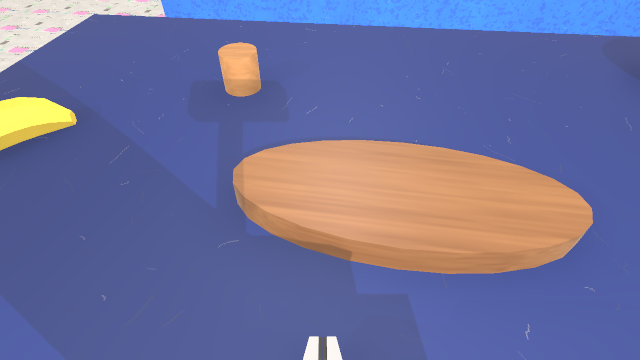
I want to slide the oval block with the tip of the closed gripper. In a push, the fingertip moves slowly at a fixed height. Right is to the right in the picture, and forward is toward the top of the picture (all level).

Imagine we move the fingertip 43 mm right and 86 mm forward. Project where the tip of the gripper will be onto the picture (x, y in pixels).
(395, 207)

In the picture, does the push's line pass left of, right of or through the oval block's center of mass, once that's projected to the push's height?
Through it

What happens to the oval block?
It slides along with almost no turn.

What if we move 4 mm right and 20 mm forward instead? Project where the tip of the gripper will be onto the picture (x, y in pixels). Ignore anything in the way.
(332, 313)

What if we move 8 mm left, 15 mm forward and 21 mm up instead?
(303, 300)

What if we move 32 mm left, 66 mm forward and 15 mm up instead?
(260, 217)

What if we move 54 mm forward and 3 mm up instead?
(322, 248)

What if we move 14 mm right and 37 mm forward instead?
(351, 280)
